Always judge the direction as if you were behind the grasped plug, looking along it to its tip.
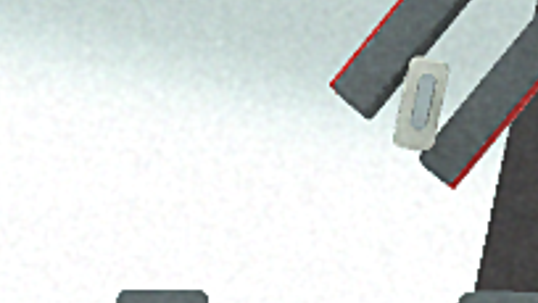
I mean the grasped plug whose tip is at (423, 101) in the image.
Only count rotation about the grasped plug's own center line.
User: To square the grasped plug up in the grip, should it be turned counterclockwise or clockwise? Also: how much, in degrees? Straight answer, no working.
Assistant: 28 deg counterclockwise
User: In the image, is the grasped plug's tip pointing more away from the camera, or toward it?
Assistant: Toward
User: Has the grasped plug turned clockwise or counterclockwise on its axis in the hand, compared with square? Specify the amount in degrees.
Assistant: 28 deg clockwise
